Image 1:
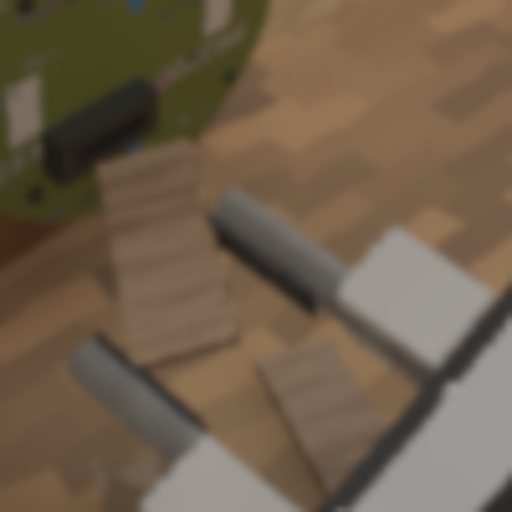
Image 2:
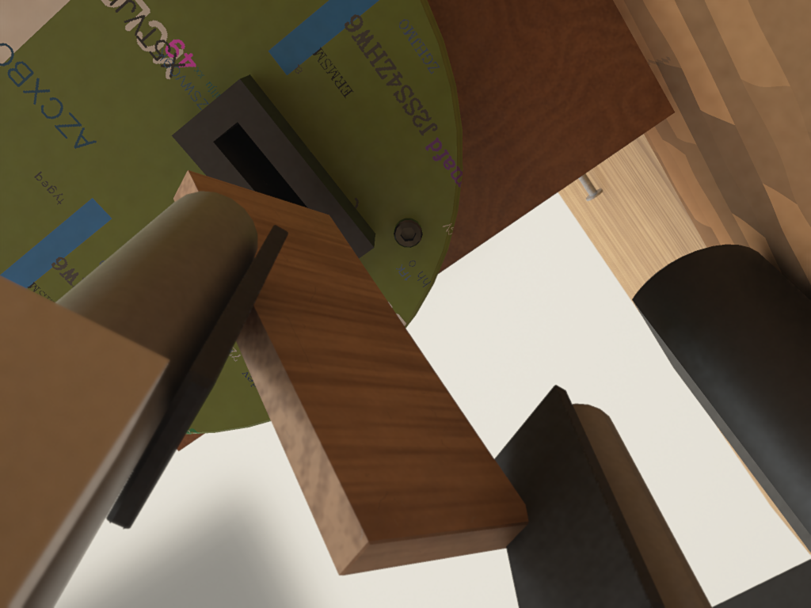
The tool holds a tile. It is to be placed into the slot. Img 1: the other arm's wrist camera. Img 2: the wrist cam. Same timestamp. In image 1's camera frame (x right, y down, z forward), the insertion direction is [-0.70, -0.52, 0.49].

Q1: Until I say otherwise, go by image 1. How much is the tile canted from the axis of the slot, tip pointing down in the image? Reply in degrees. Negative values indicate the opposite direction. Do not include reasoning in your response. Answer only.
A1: -32

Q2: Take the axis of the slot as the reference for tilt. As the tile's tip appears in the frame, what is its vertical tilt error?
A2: Tip tilted up

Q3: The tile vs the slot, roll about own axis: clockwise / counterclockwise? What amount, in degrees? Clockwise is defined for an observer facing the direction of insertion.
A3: 22° counterclockwise

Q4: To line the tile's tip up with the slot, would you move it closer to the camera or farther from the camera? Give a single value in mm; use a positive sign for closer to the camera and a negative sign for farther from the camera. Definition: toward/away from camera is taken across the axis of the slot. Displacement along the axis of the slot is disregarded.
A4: +0.4

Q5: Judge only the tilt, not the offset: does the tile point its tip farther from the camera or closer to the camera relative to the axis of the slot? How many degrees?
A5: 15° farther

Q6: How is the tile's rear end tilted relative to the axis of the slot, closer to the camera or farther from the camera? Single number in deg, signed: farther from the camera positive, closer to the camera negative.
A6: -15

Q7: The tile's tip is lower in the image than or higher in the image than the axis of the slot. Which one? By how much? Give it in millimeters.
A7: 1.2 mm higher

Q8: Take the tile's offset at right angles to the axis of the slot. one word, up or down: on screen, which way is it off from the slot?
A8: up
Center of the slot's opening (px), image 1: [111, 138]
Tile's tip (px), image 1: [144, 156]
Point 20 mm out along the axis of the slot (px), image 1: [169, 180]
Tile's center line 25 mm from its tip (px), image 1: [163, 241]
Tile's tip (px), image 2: [256, 206]
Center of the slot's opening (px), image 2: [276, 193]
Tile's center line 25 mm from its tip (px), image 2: [324, 325]
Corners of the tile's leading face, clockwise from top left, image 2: [187, 169], [328, 214], [314, 237], [172, 197]
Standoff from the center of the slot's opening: 10.4 mm
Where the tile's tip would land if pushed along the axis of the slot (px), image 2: [269, 188]
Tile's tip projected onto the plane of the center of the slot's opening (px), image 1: [115, 135]

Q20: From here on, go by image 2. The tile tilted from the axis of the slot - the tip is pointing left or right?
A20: Left

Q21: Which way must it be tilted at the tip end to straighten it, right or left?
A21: right

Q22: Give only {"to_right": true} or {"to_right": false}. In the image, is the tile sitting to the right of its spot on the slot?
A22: {"to_right": false}
